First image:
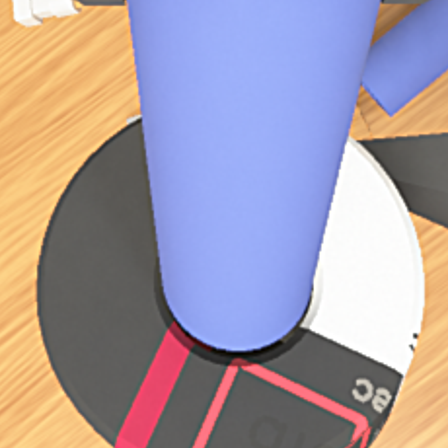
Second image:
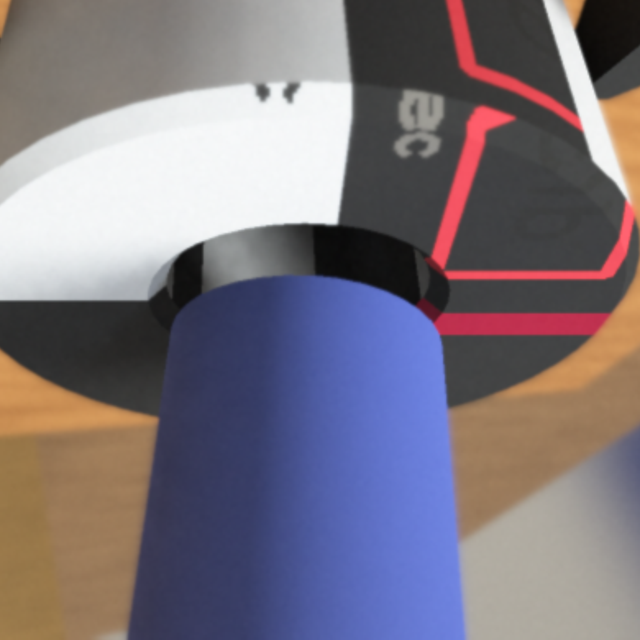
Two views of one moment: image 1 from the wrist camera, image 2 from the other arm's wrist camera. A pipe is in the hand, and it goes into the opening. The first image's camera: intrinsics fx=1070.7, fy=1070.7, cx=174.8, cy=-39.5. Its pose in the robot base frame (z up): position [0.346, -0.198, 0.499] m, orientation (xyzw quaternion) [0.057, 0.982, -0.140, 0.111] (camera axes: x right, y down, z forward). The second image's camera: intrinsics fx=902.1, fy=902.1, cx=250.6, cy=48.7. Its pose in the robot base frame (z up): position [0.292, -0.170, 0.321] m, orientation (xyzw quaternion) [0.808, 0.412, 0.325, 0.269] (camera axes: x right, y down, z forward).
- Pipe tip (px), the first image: [236, 273]
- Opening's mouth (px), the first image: [237, 277]
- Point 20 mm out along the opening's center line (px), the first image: [231, 247]
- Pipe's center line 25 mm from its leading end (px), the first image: [239, 227]
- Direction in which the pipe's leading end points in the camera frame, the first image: [0.03, 0.57, 0.82]
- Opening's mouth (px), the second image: [298, 302]
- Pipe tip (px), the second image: [304, 347]
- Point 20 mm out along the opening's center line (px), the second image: [305, 488]
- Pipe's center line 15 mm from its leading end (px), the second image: [300, 490]
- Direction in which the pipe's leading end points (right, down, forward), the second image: [0.07, -0.70, 0.71]
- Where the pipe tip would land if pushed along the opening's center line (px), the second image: [302, 300]
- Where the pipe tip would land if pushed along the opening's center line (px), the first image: [238, 280]
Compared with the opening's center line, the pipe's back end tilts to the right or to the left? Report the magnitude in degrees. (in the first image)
5 degrees right
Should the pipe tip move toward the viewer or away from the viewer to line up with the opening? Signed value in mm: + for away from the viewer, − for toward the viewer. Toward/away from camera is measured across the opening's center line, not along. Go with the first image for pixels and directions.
0.6
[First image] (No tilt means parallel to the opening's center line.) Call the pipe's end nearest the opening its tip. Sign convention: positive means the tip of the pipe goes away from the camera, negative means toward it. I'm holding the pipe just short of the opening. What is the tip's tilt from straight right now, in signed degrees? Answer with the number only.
-2
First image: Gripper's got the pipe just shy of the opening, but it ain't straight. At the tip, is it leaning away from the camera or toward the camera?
Toward
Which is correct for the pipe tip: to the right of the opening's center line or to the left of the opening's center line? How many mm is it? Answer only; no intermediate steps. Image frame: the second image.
0.5 mm right
